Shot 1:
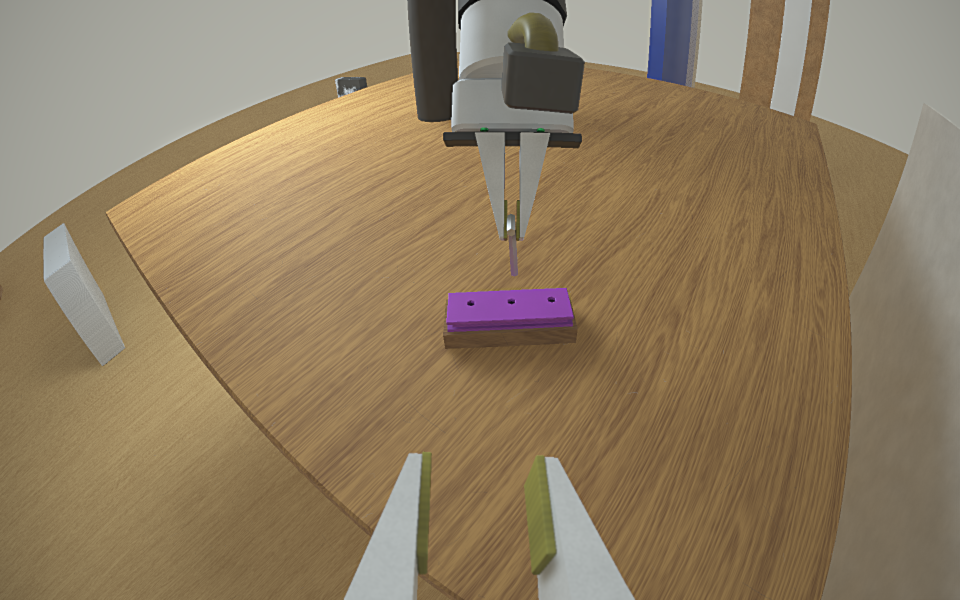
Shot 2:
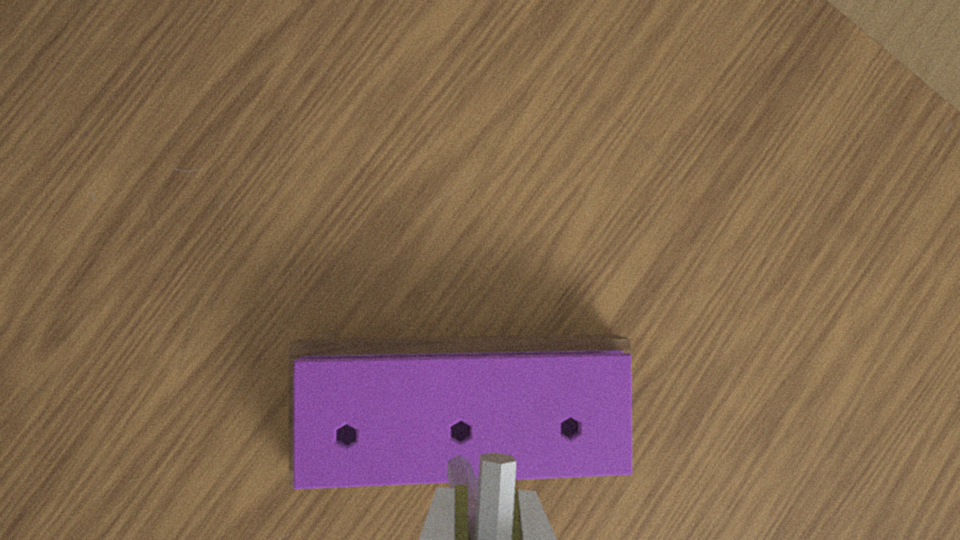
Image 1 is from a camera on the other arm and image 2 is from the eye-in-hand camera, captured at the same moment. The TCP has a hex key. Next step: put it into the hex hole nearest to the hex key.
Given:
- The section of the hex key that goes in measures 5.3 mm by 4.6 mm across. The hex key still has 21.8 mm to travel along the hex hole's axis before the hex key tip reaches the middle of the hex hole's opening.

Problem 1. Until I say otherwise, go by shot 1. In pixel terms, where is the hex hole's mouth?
(511, 301)
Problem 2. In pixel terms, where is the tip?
(514, 274)
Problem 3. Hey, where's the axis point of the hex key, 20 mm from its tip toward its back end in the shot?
(513, 248)
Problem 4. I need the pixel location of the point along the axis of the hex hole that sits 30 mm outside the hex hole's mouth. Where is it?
(511, 265)
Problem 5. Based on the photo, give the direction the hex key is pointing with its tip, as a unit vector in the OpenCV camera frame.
[0.10, 0.76, 0.65]
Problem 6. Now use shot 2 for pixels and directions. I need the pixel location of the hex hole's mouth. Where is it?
(460, 432)
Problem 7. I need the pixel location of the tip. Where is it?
(458, 466)
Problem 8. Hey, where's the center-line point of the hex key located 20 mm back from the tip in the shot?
(470, 504)
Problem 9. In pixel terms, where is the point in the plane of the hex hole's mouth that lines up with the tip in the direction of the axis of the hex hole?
(451, 438)
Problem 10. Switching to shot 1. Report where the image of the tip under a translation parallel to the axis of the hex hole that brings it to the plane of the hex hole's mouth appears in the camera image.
(514, 299)
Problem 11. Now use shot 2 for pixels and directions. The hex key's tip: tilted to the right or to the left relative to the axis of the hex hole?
left
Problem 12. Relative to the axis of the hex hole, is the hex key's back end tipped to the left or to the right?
right
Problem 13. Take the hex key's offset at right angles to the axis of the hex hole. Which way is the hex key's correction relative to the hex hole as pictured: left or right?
Right
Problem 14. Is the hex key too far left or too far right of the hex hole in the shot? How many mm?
Left, 2.5 mm
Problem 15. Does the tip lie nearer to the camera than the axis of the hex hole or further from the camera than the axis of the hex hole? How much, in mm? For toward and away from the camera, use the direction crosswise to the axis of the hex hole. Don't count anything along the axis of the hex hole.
0.8 mm further
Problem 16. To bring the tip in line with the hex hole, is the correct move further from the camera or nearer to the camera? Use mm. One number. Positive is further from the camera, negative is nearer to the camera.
-0.8
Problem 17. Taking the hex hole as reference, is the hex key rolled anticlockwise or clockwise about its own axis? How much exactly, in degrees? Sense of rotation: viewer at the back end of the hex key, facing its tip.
4° clockwise
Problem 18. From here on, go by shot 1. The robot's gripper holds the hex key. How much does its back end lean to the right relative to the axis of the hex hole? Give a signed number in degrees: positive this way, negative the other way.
-2
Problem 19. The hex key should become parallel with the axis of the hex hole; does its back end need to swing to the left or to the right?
right
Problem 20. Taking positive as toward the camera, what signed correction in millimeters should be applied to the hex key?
+1.5 mm
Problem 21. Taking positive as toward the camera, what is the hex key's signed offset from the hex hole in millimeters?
-1.5 mm
